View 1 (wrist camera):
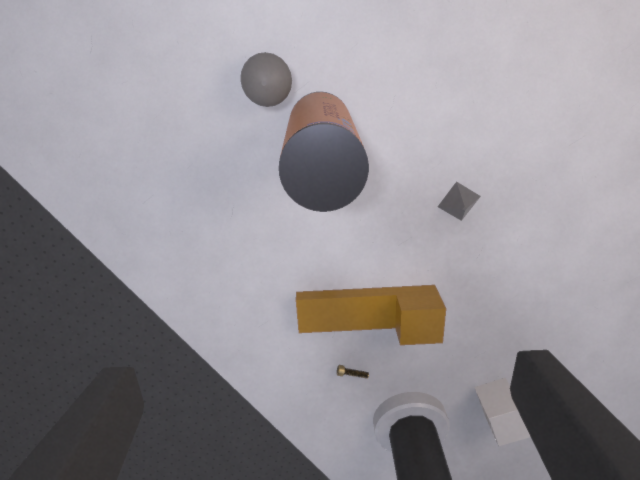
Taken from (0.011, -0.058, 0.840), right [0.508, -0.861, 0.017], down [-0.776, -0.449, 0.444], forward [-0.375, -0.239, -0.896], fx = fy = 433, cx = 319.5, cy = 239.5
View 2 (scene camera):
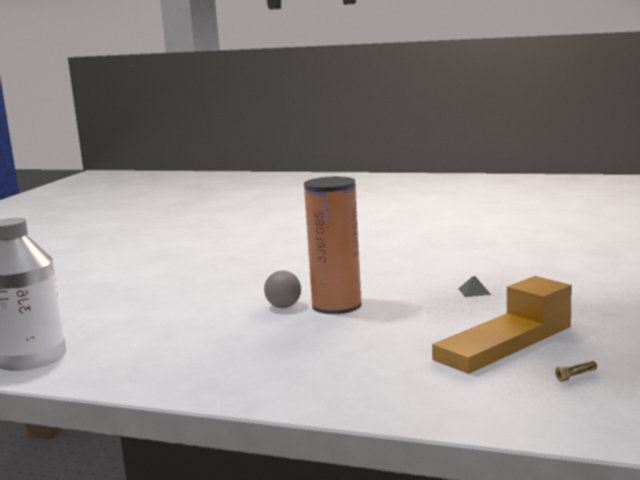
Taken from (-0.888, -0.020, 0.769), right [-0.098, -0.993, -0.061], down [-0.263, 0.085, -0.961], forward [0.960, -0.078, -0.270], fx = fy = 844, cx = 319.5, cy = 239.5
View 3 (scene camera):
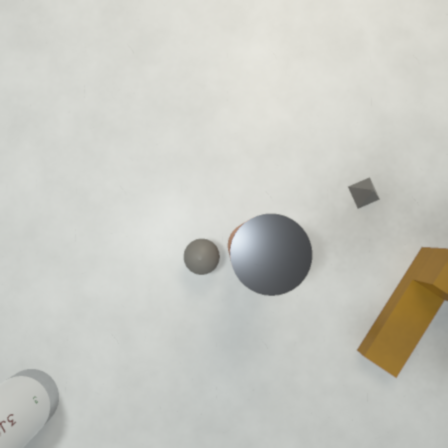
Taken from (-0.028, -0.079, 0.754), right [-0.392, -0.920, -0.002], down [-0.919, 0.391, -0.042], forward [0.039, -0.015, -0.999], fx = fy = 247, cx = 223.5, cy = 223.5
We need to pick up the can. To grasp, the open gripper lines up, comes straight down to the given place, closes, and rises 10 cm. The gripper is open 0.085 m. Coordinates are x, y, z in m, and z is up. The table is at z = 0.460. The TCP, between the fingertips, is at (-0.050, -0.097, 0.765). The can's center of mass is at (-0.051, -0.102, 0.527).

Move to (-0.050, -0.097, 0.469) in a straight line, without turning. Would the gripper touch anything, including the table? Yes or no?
Yes
